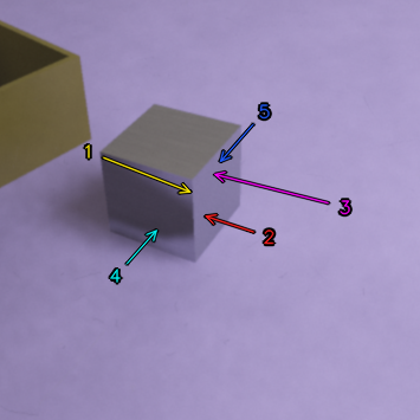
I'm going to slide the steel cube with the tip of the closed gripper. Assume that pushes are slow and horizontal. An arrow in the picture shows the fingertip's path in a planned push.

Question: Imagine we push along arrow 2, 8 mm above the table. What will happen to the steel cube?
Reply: It slides along with almost no turn.
